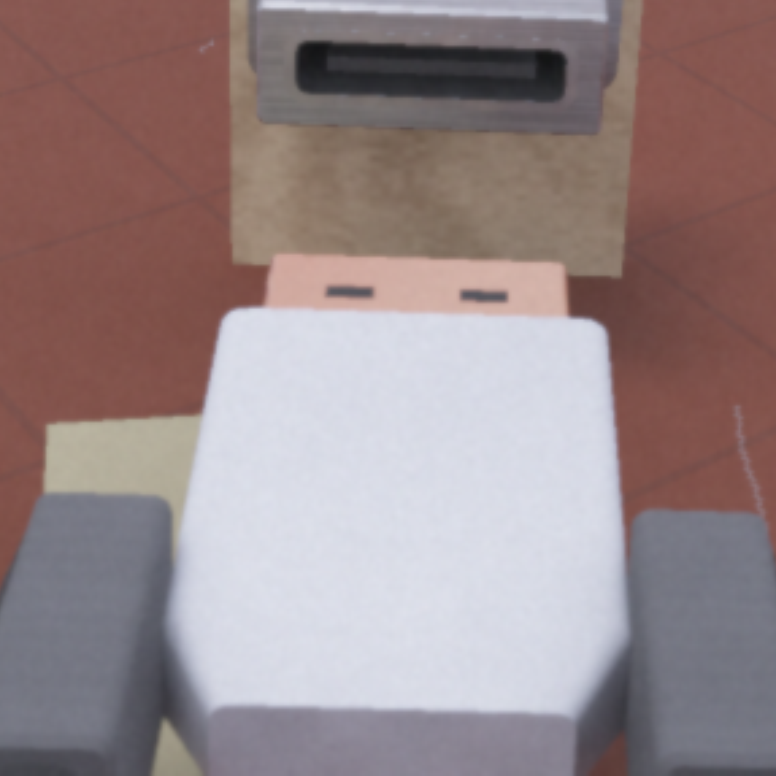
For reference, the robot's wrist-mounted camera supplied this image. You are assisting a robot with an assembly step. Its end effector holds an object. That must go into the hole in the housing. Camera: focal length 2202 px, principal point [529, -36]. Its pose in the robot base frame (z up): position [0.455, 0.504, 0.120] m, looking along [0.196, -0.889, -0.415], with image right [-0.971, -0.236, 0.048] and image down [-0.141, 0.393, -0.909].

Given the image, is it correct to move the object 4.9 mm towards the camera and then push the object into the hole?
Yes. It's already straight, so go ahead.
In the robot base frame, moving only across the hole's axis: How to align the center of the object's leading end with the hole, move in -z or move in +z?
+z
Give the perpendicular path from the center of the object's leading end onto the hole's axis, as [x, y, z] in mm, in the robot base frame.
[-0.1, 0.0, 4.9]
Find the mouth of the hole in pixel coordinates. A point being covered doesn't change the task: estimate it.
[431, 71]
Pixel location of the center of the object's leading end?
[418, 281]
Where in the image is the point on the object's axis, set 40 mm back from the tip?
[397, 650]
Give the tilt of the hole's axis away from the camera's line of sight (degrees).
27°
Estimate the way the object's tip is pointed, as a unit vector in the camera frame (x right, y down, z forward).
[-0.02, -0.42, 0.91]
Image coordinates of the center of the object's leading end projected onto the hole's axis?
[421, 225]
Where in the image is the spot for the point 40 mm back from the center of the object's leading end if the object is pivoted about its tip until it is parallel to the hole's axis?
[395, 649]
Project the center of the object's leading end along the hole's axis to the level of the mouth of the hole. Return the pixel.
[428, 122]
